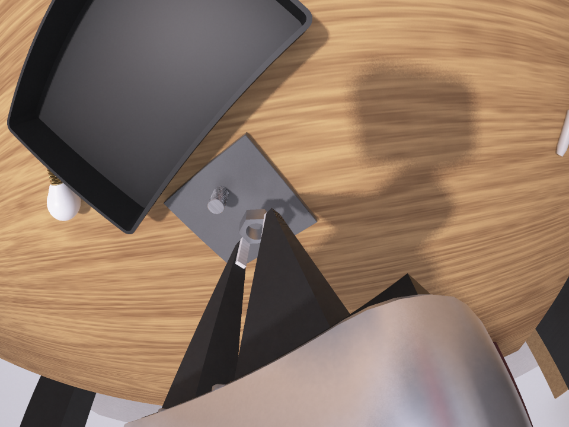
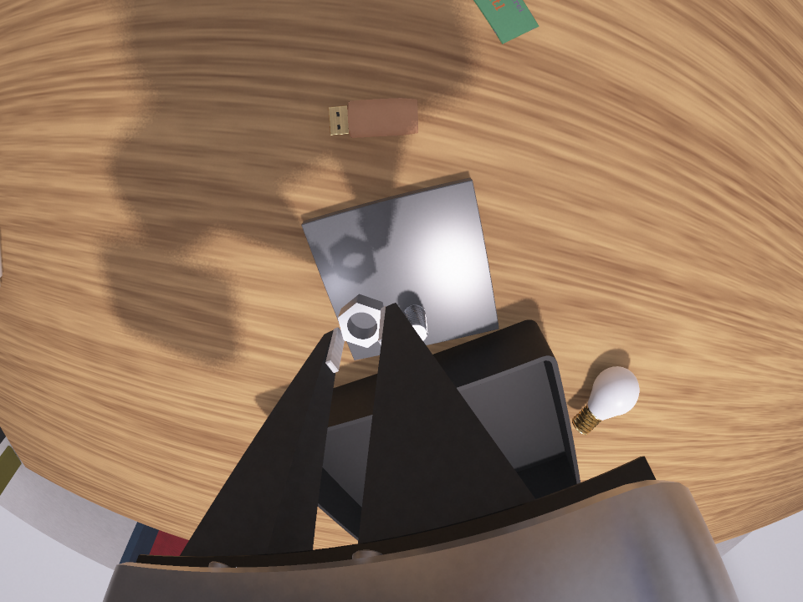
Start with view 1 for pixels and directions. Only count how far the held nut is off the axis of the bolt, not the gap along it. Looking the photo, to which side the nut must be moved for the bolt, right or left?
Left
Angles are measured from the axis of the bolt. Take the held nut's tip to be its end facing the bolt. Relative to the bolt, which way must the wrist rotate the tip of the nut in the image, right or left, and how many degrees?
Right, 3.8 degrees
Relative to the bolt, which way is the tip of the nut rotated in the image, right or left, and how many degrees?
Left, 3.8 degrees
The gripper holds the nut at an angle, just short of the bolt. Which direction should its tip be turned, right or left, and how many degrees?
Right, 3.8 degrees
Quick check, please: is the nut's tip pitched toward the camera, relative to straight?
Yes
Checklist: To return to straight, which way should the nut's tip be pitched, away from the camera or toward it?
The tip should be pitched 4.0° away from the camera.
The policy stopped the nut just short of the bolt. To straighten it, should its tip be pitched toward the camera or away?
Its tip should be pitched away from the camera.
